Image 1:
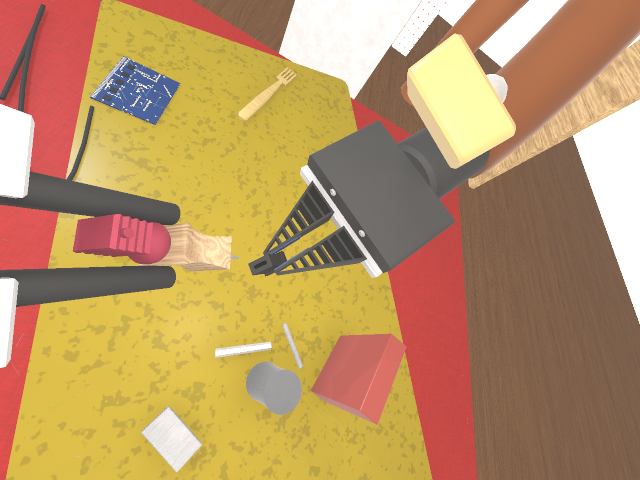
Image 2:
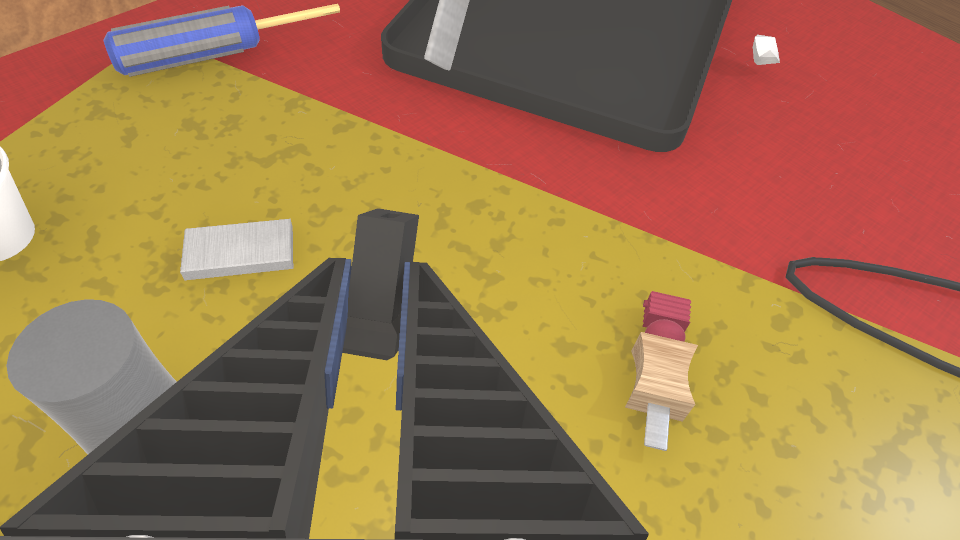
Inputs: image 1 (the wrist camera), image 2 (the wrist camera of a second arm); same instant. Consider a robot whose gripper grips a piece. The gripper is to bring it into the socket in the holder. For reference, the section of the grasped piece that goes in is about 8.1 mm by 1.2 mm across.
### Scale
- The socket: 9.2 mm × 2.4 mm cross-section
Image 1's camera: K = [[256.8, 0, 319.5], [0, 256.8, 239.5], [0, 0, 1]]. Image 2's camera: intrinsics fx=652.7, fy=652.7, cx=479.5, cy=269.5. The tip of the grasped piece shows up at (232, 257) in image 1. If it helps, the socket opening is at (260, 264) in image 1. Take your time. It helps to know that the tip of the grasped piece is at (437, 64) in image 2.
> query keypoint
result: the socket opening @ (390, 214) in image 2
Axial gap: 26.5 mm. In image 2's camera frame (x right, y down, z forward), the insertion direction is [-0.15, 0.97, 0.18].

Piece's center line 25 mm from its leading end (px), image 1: (196, 251)
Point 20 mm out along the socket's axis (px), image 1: (242, 266)
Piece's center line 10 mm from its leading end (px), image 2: (453, 4)
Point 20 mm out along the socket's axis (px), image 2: (405, 99)
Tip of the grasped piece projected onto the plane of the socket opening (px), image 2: (416, 219)
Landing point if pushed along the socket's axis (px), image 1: (257, 257)
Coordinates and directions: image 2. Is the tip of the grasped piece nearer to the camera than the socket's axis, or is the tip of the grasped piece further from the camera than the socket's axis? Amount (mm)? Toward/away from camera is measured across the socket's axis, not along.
1.0 mm nearer
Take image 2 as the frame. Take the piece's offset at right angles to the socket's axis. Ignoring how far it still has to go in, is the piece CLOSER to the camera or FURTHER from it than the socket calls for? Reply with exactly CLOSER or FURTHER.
CLOSER
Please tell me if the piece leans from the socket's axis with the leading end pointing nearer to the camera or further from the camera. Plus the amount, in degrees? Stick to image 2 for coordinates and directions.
1° further
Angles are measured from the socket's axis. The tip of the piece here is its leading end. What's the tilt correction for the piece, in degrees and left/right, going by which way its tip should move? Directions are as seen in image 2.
8° right
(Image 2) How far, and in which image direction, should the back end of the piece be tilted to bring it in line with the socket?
8° to the left
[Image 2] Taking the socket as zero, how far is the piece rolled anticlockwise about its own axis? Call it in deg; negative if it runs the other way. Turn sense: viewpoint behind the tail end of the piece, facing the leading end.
-21
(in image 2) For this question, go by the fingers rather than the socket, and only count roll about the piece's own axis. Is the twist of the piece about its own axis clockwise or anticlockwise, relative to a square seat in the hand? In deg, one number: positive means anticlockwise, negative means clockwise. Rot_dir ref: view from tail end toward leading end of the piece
+6
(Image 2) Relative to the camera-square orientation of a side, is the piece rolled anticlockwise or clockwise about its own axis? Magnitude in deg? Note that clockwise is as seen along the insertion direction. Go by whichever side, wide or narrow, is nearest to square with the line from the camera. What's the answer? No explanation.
31° clockwise
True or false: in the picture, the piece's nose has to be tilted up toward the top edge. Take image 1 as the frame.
True
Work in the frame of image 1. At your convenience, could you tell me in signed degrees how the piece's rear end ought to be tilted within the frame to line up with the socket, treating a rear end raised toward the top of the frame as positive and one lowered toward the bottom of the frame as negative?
-7°
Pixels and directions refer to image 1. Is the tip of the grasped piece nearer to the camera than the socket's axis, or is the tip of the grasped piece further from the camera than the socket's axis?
Further
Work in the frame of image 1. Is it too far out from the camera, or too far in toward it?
Too far out from the camera, 1.6 mm.
